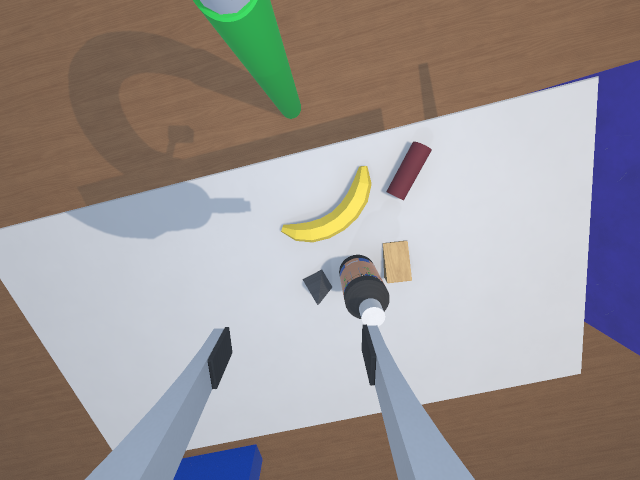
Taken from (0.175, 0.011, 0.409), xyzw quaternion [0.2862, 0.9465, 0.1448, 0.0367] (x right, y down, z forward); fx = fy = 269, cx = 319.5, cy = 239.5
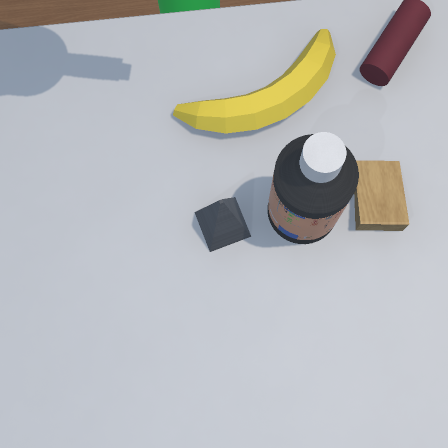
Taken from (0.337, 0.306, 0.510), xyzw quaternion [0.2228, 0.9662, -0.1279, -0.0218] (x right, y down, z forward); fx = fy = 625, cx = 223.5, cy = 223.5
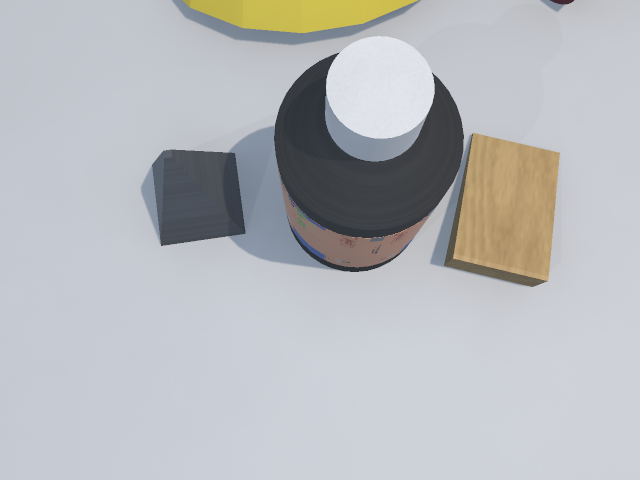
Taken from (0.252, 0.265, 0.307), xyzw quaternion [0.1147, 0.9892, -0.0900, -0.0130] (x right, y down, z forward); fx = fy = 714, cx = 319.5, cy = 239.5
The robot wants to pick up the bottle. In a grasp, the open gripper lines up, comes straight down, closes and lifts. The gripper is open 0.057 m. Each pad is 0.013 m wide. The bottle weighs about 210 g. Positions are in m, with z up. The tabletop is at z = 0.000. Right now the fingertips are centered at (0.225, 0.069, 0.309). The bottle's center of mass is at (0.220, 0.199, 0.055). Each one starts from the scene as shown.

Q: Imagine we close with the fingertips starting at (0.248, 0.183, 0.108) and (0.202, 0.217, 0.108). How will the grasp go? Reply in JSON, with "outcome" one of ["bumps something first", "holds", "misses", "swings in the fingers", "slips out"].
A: {"outcome": "holds"}

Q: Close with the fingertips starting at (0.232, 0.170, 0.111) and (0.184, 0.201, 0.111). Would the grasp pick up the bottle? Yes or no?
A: No

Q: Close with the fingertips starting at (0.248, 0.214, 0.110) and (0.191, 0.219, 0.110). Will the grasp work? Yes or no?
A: No

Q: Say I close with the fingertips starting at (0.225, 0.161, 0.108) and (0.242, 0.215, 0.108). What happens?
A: It slips out of the fingers as they lift.

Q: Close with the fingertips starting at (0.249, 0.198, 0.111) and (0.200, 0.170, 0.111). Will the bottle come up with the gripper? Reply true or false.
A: false

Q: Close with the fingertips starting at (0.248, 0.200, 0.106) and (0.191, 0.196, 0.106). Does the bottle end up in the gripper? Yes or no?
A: Yes

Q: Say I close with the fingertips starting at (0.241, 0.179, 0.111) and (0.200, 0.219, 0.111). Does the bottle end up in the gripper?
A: Yes

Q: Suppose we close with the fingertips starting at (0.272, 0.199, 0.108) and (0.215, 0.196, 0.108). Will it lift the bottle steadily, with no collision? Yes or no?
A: No

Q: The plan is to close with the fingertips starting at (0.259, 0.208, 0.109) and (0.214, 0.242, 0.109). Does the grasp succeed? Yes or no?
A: No

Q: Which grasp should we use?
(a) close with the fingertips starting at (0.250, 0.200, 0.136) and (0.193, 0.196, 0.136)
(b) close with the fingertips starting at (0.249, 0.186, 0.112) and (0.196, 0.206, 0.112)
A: (b)

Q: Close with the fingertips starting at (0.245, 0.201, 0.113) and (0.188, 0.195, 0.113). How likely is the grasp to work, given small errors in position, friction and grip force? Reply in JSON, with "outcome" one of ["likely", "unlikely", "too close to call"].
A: {"outcome": "likely"}
